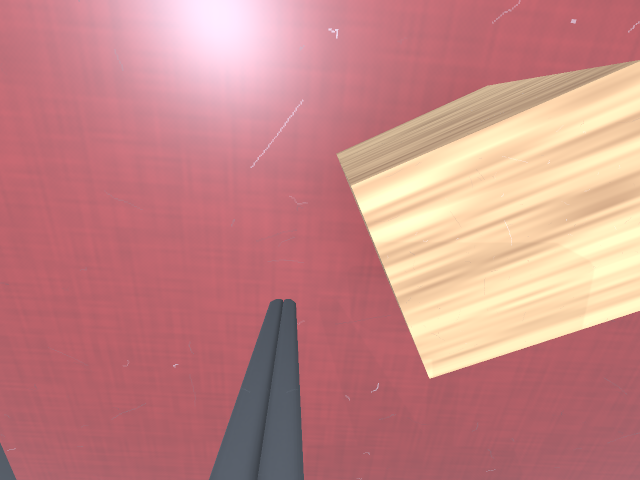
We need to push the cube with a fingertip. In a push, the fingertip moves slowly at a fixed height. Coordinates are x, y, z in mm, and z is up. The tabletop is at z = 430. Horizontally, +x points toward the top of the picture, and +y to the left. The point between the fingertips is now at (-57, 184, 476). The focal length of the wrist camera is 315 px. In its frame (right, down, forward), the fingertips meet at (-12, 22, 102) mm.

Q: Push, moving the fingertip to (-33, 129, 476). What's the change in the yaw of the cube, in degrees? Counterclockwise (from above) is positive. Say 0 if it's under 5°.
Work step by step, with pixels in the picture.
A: The push goes from (283, 306) to (465, 237).
In the picture, it goes mostly right.
The center of mass is at (462, 213). Projected to the push's height, it's at (483, 227).
The push's line passes through the center of mass.
Pushing right, through the center of mass, slides it with almost no turn.
Answer: 0

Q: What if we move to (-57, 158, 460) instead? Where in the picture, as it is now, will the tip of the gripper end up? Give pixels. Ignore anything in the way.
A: (359, 281)

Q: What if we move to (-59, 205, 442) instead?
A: (243, 265)

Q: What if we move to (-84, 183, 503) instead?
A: (283, 444)

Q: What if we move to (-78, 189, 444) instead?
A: (283, 305)
